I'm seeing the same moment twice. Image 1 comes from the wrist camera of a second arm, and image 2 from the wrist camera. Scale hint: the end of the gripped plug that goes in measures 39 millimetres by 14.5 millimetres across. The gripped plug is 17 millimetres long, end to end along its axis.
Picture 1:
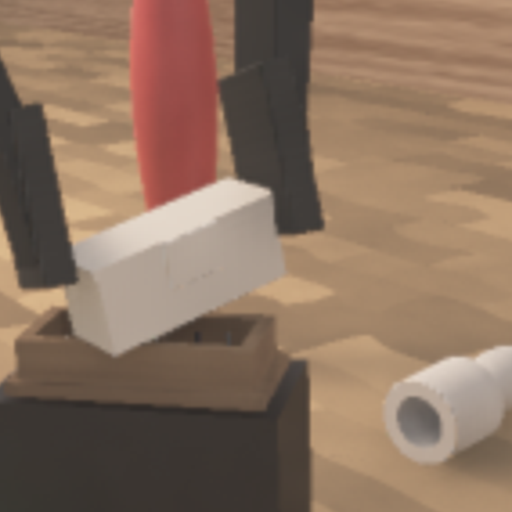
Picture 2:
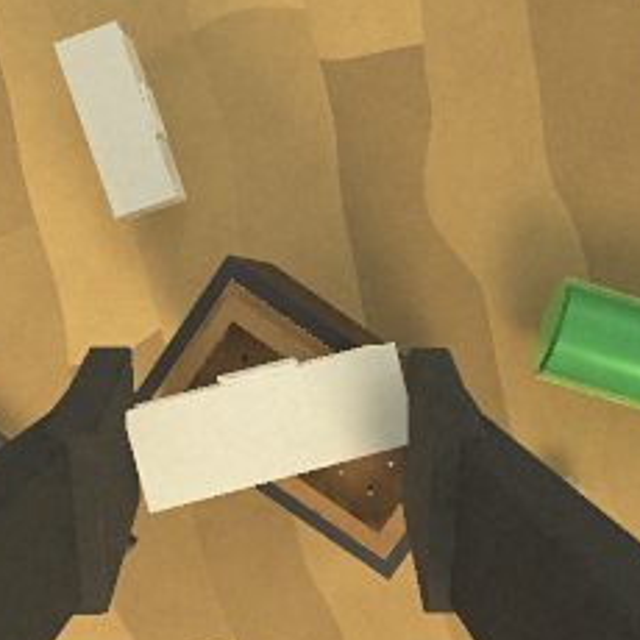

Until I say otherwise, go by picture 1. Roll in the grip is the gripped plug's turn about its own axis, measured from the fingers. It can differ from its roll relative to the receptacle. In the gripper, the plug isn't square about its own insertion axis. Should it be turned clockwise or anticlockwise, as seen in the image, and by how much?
clockwise, 14.4°
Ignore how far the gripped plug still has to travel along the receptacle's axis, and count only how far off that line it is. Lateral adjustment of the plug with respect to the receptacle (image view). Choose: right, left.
Left
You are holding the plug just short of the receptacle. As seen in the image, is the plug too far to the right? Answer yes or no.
Yes
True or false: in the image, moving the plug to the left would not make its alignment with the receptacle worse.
True
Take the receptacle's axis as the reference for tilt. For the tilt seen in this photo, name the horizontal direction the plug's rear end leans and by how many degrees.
Left, 8.9°
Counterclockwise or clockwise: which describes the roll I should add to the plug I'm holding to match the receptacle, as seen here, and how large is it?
Clockwise, 48.7°.
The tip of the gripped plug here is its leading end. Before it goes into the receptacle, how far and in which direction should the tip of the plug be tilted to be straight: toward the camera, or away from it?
6.0° toward the camera
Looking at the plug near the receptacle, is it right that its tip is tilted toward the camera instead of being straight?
No
